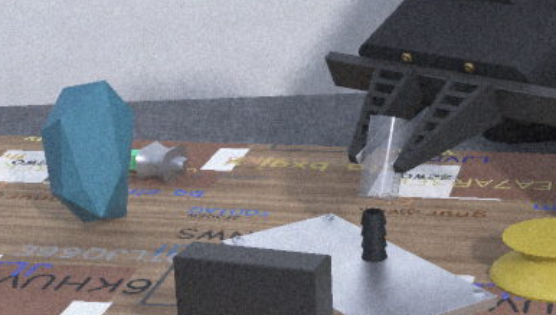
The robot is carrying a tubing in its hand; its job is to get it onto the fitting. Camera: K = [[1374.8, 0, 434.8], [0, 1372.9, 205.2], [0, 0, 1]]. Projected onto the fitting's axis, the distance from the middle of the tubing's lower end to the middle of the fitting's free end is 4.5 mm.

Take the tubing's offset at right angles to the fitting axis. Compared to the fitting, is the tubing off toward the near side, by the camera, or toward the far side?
Toward the far side, 3.6 mm.

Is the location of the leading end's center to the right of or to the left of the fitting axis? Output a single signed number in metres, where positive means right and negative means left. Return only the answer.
0.0019

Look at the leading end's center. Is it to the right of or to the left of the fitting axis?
right

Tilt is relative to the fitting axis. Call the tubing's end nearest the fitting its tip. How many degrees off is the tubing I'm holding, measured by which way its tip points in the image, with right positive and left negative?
-11°

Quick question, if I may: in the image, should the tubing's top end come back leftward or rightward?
It should come back 11° leftward.

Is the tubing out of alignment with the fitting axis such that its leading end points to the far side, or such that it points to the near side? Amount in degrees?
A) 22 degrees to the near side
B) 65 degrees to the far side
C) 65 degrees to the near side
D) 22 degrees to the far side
A

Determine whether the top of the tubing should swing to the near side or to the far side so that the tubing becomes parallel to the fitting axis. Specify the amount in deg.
near side, 22 degrees
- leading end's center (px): [377, 198]
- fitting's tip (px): [373, 211]
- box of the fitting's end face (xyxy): [363, 208, 383, 215]
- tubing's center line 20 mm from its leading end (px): [384, 152]
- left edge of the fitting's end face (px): [363, 212]
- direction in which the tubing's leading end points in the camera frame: [-0.16, 0.99, -0.05]
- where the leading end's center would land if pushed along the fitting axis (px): [377, 208]
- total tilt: 25 degrees
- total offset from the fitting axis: 0.0040 m
